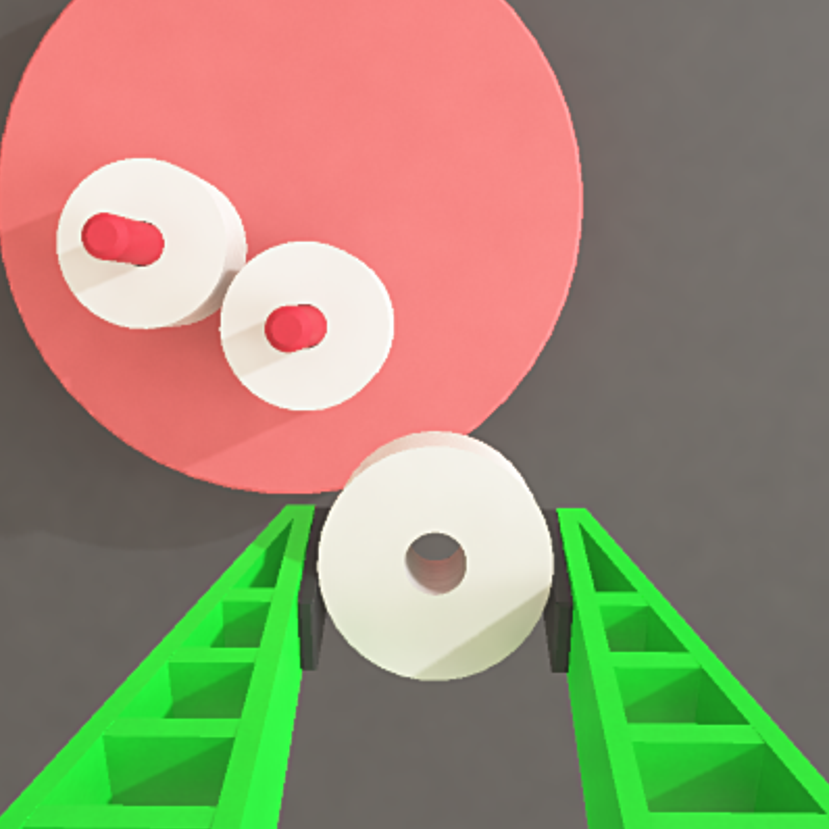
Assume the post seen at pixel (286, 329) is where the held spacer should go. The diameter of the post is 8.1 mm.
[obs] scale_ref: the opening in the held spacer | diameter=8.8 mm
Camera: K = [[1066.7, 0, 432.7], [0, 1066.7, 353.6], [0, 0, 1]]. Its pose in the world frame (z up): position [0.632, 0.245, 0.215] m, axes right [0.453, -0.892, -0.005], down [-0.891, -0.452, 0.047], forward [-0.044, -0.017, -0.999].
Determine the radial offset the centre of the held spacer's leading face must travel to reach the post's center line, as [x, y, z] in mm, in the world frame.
[17.2, 37.0, 0.0]
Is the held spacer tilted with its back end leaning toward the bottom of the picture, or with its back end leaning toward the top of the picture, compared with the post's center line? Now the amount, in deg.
1 degree up
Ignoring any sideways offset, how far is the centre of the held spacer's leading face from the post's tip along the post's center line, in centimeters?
Can't tell exactly when looking along the axis: about 0.00 to 2.00 cm. A look from the side would help.
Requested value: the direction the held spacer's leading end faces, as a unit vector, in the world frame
[-0.02, -0.01, -1.00]
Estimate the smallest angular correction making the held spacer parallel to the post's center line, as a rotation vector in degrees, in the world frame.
[1, -1, 0]
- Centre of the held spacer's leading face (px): [435, 533]
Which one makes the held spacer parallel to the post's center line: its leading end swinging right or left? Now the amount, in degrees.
0 degrees
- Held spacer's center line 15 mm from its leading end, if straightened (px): [435, 555]
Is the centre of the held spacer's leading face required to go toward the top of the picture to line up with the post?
Yes
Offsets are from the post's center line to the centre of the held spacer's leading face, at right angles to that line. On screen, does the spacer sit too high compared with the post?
No
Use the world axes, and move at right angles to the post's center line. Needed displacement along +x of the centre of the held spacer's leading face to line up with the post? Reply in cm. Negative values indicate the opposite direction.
1.72
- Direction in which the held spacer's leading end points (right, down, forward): [0.00, -0.03, 1.00]
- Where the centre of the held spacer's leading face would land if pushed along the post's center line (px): [435, 516]
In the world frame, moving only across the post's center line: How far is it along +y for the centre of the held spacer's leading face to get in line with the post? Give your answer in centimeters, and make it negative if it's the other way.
3.70
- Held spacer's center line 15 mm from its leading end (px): [435, 553]
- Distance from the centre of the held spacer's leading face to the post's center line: 4.08 cm
